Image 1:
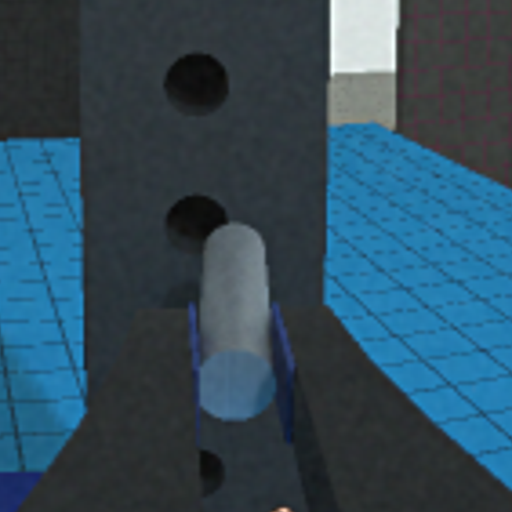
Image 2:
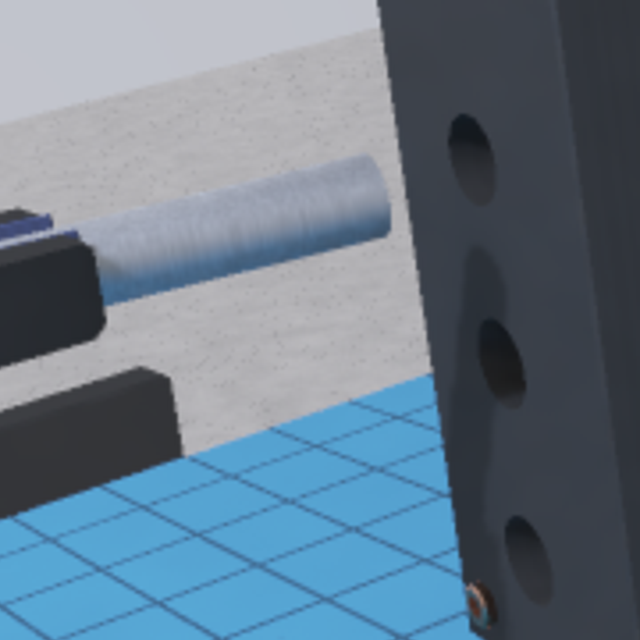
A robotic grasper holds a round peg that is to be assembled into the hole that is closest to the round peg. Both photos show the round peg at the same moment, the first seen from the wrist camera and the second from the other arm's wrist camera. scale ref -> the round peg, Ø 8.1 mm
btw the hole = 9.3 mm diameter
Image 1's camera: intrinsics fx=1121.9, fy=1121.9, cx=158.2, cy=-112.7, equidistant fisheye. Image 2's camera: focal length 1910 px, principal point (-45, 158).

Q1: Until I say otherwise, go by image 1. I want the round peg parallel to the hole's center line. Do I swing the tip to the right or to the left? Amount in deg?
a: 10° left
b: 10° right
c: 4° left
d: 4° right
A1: c
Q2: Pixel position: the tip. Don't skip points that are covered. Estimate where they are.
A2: (234, 252)
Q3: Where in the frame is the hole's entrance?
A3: (196, 225)
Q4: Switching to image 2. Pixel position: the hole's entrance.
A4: (472, 160)
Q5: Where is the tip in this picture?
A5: (373, 195)
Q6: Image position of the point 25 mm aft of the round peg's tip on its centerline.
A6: (116, 258)
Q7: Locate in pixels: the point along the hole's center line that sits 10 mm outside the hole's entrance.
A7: (377, 182)
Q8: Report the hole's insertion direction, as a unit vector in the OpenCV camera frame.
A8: [0.96, -0.21, 0.19]
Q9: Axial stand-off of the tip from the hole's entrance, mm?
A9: 12.5 mm
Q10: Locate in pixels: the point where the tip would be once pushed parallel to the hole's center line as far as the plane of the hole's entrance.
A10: (495, 166)
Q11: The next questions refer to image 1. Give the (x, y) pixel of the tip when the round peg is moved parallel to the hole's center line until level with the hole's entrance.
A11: (228, 225)
